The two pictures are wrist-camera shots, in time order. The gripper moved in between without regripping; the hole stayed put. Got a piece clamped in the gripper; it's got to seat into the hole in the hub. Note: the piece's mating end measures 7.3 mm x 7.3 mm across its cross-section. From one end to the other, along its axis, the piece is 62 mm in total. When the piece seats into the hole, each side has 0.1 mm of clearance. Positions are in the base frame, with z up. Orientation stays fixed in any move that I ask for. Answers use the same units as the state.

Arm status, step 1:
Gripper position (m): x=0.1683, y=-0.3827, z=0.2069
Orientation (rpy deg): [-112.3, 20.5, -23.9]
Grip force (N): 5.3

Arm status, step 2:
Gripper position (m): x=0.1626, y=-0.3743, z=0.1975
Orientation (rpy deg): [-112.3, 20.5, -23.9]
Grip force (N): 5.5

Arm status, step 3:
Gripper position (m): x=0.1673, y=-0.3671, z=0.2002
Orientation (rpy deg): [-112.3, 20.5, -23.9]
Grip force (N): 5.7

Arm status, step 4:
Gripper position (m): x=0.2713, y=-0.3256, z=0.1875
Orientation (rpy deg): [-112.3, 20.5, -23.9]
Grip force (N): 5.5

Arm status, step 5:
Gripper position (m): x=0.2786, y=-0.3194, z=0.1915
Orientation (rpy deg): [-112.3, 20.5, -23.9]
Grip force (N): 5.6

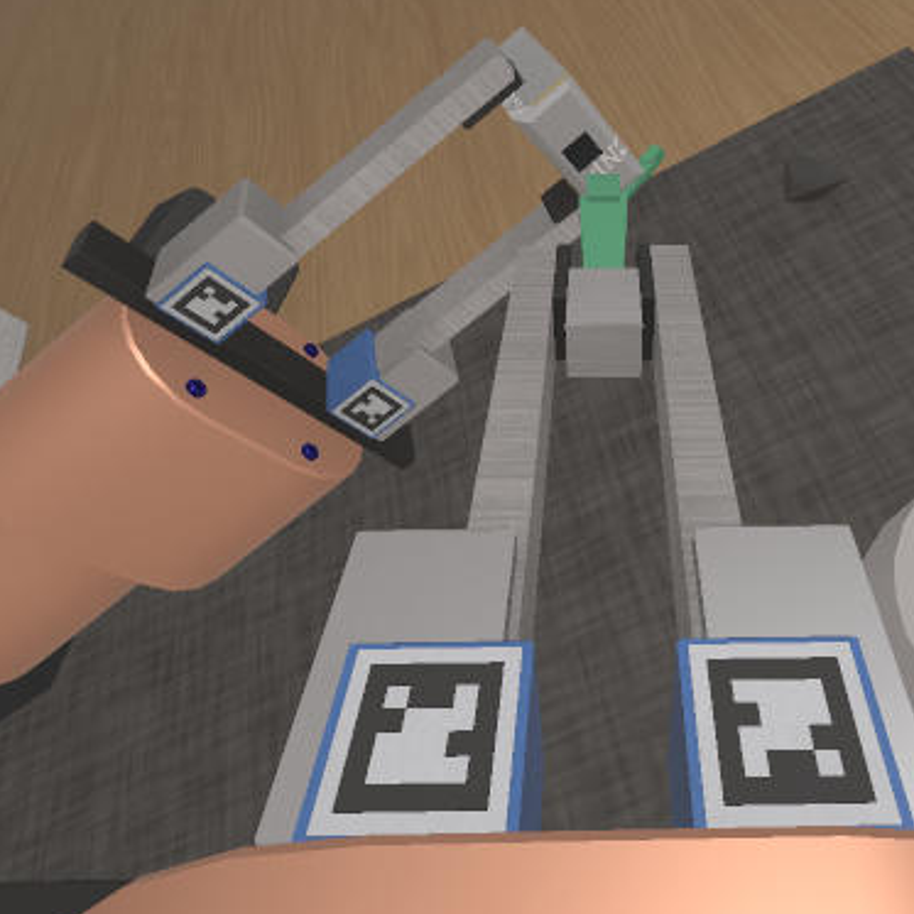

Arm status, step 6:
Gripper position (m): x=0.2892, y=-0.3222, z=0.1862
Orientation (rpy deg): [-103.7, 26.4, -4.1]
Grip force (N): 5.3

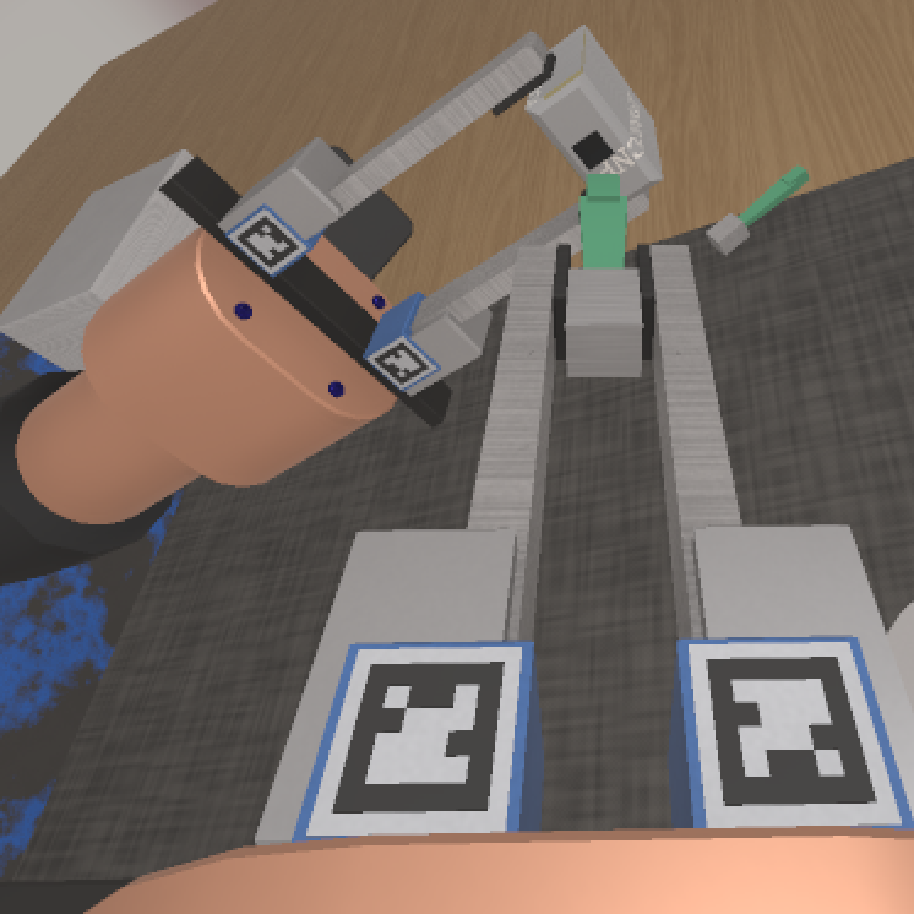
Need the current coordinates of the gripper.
x=0.2892, y=-0.3222, z=0.1862
